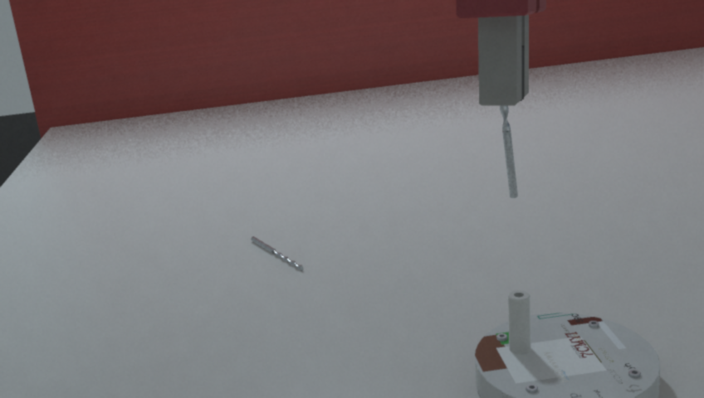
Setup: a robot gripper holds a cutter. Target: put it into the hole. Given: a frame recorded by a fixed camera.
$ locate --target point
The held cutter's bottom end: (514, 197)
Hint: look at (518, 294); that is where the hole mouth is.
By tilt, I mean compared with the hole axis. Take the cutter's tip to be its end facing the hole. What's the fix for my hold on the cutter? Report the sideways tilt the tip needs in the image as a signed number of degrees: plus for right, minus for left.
-5°
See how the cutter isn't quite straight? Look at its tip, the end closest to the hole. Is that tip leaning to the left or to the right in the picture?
Right
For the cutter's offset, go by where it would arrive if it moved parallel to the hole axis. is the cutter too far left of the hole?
yes
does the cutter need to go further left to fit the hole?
no
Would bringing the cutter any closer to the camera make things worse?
No
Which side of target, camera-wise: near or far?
Far.
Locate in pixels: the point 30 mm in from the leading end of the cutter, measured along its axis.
(505, 123)
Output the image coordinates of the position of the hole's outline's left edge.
(513, 294)
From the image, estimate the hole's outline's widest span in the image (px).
10 px
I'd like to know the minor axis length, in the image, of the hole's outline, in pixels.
5 px
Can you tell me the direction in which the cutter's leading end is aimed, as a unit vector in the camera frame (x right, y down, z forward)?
[0.17, 0.94, 0.31]
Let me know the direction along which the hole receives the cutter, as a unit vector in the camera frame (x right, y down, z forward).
[0.09, 0.94, 0.34]
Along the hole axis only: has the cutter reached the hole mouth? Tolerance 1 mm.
no
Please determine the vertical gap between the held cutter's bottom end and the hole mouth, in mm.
39.7 mm
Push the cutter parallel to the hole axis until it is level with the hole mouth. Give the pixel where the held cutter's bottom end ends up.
(516, 288)
